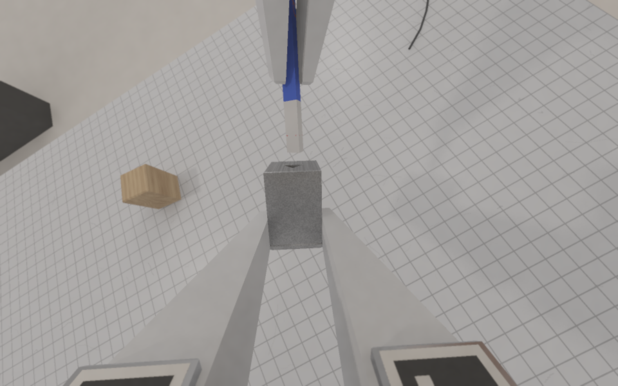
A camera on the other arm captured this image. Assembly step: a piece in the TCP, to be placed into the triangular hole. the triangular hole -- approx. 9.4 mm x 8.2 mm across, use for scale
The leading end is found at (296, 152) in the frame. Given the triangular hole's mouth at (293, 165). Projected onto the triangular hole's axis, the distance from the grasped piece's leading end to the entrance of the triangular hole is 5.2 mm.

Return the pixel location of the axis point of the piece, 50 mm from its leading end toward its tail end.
(289, 25)
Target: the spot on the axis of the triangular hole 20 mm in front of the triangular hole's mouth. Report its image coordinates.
(290, 118)
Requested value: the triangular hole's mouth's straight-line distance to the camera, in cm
9.8 cm
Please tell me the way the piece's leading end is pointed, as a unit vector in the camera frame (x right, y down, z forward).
[0.05, 0.96, 0.27]
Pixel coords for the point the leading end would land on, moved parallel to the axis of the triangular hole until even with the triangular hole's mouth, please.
(297, 163)
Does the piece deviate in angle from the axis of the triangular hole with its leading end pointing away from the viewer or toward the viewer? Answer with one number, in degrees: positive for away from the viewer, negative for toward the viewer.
-1
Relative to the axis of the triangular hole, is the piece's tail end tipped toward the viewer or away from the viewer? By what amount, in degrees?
Away, 1°
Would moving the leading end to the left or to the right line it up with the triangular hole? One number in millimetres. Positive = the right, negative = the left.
-2
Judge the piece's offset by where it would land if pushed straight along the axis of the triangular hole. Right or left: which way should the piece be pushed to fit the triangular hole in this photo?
It should be pushed to the left.
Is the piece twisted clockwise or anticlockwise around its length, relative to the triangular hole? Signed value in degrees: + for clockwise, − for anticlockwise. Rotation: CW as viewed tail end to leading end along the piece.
-16
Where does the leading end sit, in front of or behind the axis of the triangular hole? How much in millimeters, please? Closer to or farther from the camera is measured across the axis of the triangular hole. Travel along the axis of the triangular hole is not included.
Hard to tell from this view: probably between 2 mm in front and 9 mm behind. I'd look again from closer, or from another side.
